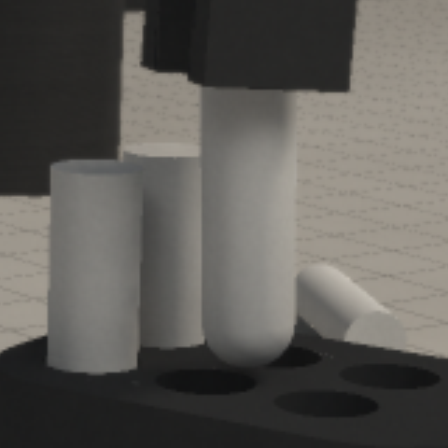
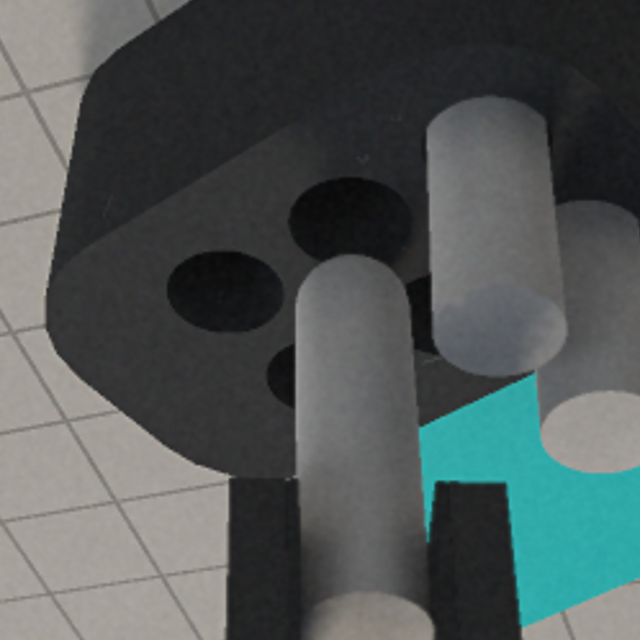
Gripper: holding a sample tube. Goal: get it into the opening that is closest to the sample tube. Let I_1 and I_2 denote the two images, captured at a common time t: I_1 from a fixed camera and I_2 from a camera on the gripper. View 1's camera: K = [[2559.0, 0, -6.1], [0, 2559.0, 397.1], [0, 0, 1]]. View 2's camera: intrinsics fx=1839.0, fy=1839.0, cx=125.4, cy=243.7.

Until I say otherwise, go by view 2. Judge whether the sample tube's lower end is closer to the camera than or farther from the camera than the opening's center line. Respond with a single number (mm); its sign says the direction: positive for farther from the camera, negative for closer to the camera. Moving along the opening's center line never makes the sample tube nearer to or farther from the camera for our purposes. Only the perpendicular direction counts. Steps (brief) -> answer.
View 2: tip at (350, 273), opening at (350, 223)
View 1: tip at (248, 366), opening at (205, 381)
Let g be the gap along the axis, d the offset away from view 2's camera, and s the offset to the right in view 2
s ≈ 0.1 mm
In view 2 it looks 4.4 mm out along the axis: 0.68 g + 0.73 d = 4.4
In view 1 it looks 1.8 mm out along the axis: 0.97 g + 0.09 d + 0.23 s = 1.8
Solving: g = 1.4 mm, d = 4.7 mm
So: 4.7
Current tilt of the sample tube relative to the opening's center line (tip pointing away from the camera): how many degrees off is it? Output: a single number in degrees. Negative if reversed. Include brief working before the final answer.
Tip at (350, 273)
30 mm back along its center line: (361, 540)
If it were straight, that would be at (347, 547)
The difference has a component of 6.6 px closer to the camera
At about 7.99 px/mm, that's 6.6 / 7.99 = 0.8 mm
Its tail end leans asin(0.8 / 30) = 2° that way, so its tip points farther from the camera
So: 2
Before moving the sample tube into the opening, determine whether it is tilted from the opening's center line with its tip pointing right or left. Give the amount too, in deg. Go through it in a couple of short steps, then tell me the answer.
Tip at (350, 273)
30 mm back along its center line: (361, 540)
If it were straight, that would be at (347, 547)
The difference has a component of 14.5 px right
At about 13.15 px/mm, that's 14.5 / 13.15 = 1.1 mm
Its tail end leans asin(1.1 / 30) = 2° that way, so its tip points left
So: left, 2 degrees
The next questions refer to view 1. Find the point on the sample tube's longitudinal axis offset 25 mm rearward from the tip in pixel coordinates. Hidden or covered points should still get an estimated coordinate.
(248, 131)
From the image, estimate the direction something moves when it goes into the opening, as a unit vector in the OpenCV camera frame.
[-0.02, 0.97, 0.26]
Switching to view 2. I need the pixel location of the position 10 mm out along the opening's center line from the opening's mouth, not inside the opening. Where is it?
(349, 305)
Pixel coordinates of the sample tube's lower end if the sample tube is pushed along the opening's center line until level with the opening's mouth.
(350, 262)
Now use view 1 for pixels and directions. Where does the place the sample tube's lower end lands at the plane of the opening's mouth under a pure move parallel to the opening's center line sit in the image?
(247, 378)
